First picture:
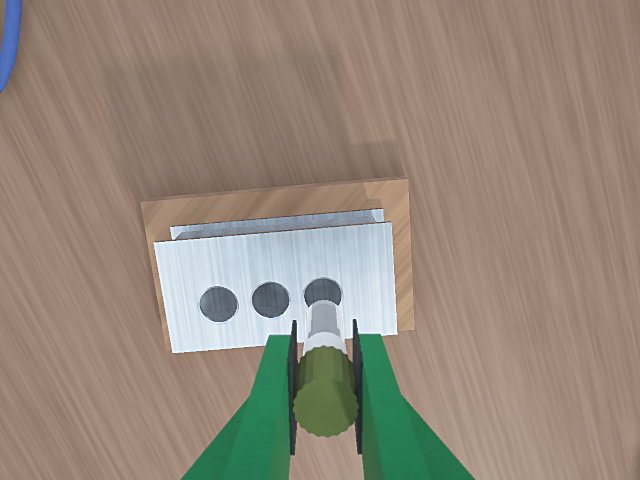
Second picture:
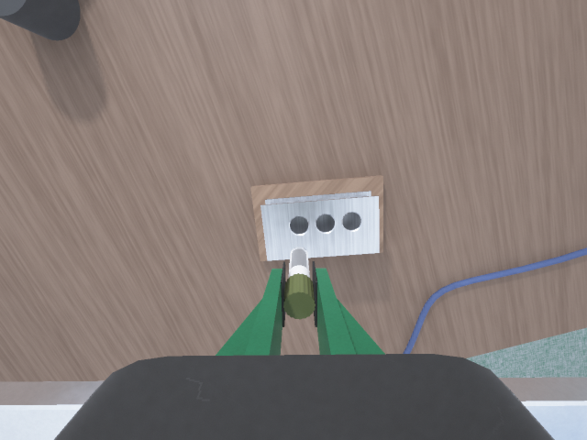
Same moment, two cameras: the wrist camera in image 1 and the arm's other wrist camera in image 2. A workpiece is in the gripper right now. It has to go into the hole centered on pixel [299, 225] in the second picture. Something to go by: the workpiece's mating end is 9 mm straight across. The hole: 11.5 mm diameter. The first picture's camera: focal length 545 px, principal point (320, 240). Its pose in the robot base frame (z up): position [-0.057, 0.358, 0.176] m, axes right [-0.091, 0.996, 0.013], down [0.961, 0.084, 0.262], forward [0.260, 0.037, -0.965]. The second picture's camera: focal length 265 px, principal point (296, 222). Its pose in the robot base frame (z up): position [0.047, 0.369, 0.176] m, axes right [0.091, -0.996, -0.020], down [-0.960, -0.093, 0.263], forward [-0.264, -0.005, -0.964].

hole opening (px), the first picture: (322, 296)
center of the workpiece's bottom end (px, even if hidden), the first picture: (324, 315)
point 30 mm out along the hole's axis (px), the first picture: (325, 340)
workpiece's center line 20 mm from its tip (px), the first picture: (324, 349)
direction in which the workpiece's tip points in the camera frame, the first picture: [0.00, -0.22, 0.97]
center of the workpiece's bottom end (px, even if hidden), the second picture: (299, 254)
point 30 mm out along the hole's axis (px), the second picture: (298, 242)
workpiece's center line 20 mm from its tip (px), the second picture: (299, 273)
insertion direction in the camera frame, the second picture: [0.02, -0.26, 0.96]
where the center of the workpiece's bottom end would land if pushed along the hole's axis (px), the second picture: (299, 236)
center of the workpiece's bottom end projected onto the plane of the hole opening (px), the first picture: (321, 276)
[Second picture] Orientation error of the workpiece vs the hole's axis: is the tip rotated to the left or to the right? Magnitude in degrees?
1 degree left
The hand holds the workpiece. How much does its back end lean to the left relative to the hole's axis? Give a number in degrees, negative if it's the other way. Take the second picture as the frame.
-1
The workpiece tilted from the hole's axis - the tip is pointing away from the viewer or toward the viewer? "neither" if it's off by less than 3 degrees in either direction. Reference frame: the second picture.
neither
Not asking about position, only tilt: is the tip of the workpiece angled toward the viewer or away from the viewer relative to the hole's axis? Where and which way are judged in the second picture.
toward
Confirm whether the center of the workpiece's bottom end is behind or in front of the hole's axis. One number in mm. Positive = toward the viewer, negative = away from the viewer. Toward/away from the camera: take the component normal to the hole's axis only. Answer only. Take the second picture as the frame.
-6.5
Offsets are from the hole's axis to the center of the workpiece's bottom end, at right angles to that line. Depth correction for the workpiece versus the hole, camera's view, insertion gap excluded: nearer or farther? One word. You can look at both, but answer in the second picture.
nearer
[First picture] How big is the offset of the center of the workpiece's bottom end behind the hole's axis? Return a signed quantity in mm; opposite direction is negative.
-6.5
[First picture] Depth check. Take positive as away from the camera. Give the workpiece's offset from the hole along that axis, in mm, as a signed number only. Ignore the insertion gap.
-6.5
